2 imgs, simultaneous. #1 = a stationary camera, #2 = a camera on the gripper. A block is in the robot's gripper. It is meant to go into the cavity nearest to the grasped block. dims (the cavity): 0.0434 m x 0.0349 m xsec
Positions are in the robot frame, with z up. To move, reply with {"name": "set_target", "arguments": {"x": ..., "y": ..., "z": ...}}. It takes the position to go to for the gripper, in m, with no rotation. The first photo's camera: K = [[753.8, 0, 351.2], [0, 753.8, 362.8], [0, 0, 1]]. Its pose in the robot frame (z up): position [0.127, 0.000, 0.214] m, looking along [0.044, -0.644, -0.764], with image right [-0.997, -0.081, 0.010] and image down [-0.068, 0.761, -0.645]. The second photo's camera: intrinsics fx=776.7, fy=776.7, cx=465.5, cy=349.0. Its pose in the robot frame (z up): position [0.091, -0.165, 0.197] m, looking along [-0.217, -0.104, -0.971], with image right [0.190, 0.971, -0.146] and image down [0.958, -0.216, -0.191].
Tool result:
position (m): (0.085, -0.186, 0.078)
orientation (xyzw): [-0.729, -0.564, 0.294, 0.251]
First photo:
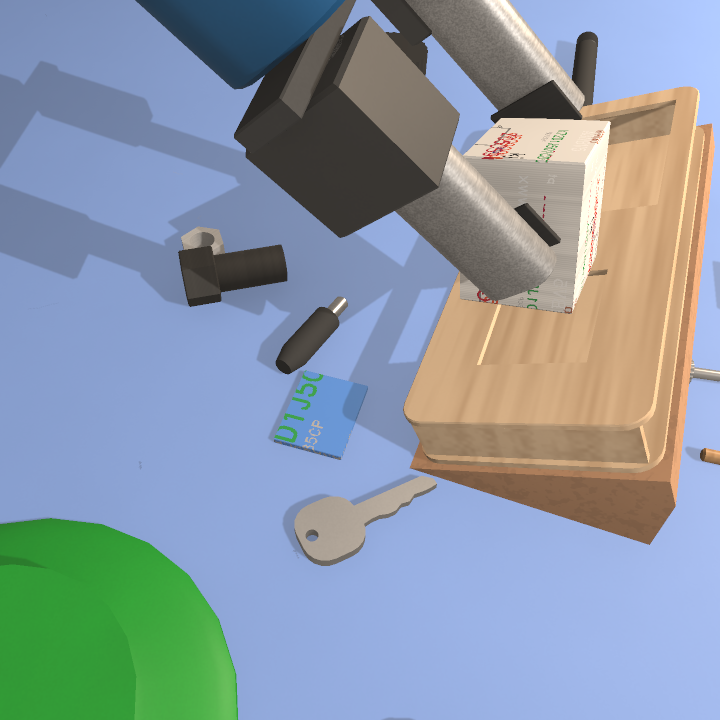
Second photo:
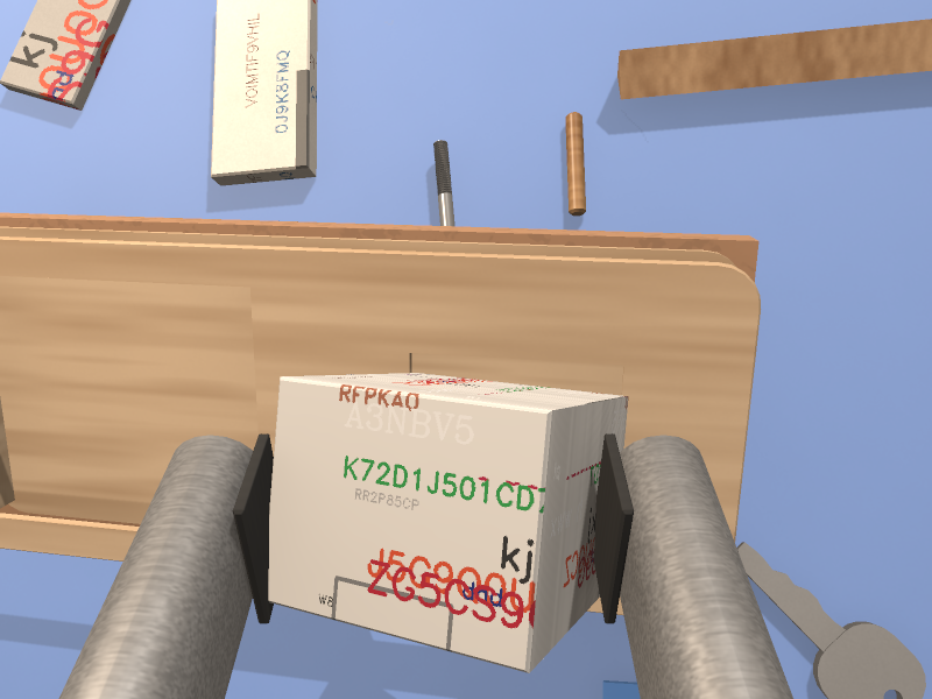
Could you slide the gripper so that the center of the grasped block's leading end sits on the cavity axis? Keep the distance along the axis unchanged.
{"name": "set_target", "arguments": {"x": 0.085, "y": -0.188, "z": 0.078}}

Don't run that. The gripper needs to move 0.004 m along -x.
{"name": "set_target", "arguments": {"x": 0.081, "y": -0.186, "z": 0.078}}

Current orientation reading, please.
[-0.729, -0.564, 0.294, 0.251]
